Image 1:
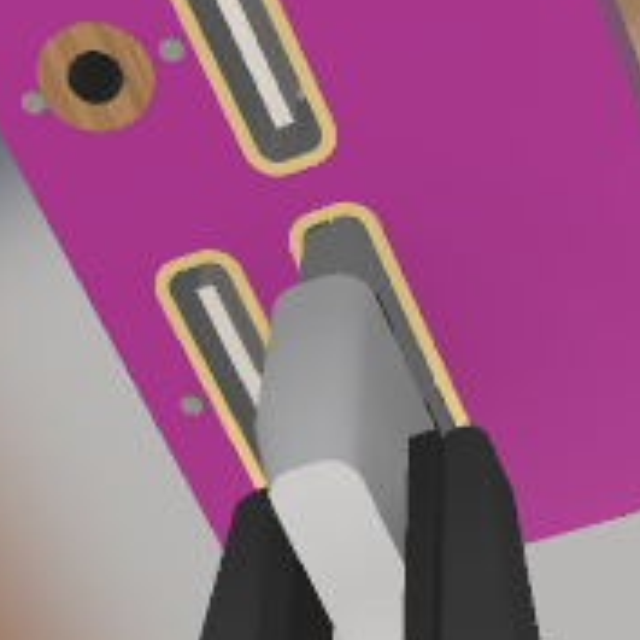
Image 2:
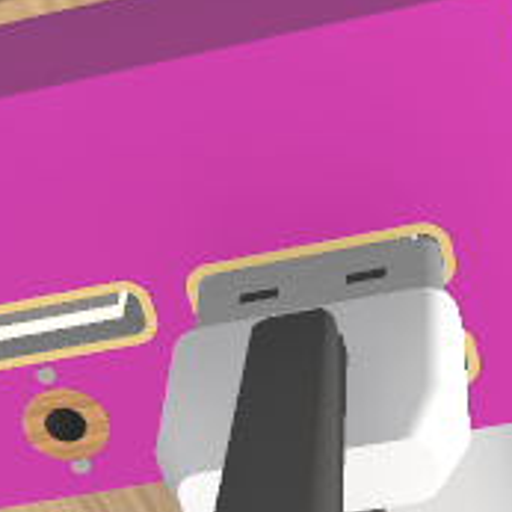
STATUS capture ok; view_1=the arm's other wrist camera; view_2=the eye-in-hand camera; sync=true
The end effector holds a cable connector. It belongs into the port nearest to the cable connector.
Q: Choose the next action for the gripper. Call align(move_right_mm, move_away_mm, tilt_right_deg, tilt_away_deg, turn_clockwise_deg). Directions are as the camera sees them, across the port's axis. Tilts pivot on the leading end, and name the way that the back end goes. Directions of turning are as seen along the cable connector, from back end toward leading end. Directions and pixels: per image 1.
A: align(0.1, -0.1, 0, 0, 0)
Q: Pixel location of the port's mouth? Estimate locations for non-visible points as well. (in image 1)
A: x=382, y=340
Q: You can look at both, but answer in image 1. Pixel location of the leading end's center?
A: x=382, y=343
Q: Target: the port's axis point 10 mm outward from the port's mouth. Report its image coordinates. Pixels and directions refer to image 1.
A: x=379, y=404
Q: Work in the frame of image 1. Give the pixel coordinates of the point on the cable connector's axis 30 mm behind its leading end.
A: x=366, y=554
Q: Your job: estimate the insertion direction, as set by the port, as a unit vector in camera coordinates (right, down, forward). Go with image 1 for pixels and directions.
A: [0.11, -0.53, 0.84]
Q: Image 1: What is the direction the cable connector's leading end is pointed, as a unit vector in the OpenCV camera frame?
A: [0.11, -0.53, 0.84]
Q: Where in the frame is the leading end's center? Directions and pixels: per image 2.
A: x=320, y=278
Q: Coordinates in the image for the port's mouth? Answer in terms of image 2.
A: x=319, y=276
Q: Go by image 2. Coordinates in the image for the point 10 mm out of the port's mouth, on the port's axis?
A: x=316, y=330
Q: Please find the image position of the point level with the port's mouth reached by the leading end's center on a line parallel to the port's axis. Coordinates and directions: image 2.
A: x=320, y=277
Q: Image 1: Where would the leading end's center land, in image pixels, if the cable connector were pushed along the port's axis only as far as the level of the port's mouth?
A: x=382, y=342
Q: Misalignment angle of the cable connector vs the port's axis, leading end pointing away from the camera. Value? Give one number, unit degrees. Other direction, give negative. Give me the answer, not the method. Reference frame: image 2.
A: -0.4
